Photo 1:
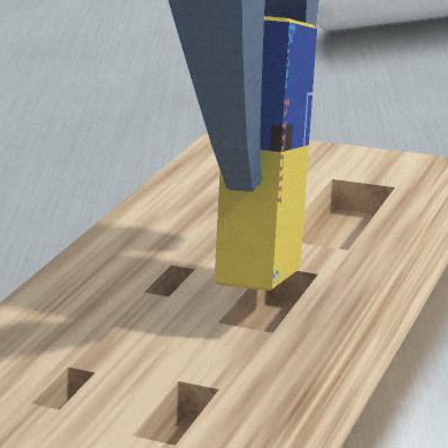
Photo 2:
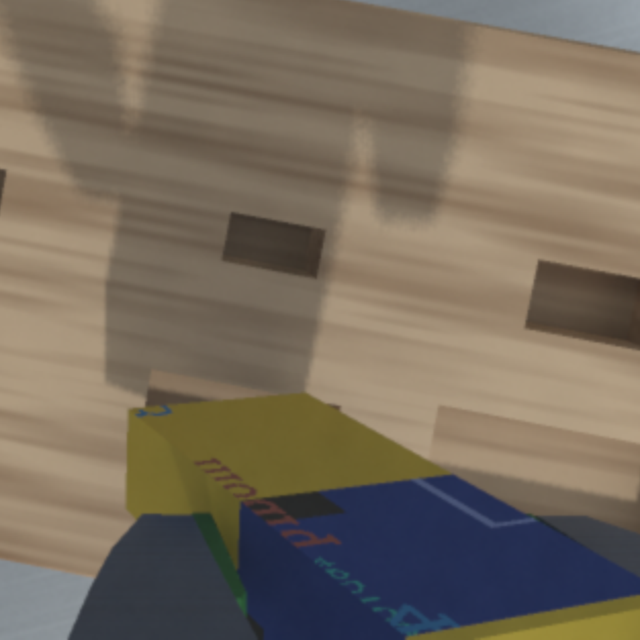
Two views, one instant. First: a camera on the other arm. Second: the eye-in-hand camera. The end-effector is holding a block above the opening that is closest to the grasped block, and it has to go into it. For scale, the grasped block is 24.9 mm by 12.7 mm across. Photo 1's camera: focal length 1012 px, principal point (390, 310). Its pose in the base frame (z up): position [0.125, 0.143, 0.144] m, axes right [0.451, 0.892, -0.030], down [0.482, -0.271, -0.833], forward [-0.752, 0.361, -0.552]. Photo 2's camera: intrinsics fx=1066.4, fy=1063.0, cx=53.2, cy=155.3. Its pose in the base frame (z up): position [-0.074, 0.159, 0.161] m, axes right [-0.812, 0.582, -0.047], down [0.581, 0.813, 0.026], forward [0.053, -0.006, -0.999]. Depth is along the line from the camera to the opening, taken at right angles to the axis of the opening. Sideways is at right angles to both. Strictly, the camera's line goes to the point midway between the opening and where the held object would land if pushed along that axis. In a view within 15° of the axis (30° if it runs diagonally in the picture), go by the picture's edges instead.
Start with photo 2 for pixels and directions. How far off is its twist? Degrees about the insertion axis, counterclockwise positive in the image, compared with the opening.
+10
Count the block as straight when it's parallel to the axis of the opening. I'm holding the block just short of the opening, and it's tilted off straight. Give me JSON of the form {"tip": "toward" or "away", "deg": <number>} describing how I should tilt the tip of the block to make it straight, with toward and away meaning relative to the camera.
{"tip": "away", "deg": 12}
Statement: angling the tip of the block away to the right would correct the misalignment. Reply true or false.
true
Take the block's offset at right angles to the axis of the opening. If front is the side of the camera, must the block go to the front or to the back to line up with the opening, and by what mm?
To the back, 2.1 mm.
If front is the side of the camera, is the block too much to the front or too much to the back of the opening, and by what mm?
Too much to the front, 2.1 mm.
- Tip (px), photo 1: (259, 277)
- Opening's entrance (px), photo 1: (269, 297)
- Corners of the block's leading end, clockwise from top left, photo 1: (218, 284), (249, 265), (296, 271), (269, 290)
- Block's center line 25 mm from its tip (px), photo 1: (266, 165)
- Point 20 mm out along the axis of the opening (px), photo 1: (261, 221)
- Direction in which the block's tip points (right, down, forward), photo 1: [-0.09, 0.97, 0.23]
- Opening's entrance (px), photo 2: (236, 436)
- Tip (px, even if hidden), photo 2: (215, 447)
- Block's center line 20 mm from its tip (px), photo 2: (298, 510)
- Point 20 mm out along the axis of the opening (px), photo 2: (258, 486)
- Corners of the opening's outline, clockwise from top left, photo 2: (151, 369), (341, 406), (321, 503), (133, 466)
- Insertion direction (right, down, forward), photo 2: [0.05, -0.03, 1.00]
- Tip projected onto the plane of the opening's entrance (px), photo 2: (209, 430)
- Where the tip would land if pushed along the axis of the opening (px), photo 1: (262, 306)
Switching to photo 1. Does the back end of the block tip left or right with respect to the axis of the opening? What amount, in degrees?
10° right
